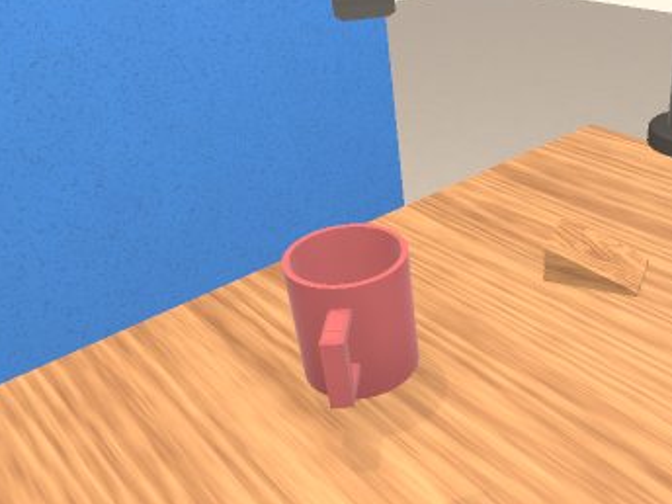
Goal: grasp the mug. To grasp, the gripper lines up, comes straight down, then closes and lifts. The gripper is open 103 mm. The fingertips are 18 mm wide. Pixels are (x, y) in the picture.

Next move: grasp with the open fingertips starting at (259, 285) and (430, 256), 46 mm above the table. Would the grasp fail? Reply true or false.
true
